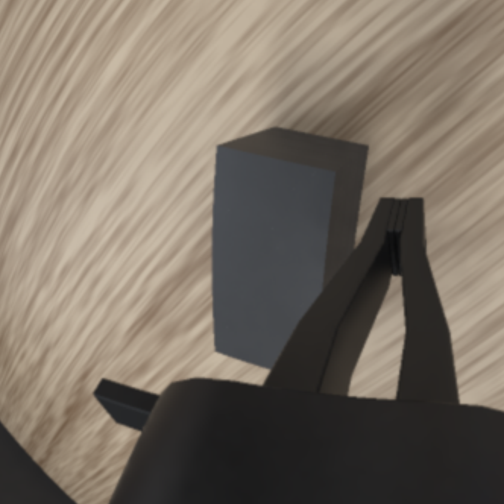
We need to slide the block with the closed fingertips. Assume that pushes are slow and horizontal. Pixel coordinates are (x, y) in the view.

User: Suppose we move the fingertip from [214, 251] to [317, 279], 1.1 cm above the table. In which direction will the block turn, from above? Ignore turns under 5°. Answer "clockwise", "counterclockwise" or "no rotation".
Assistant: counterclockwise
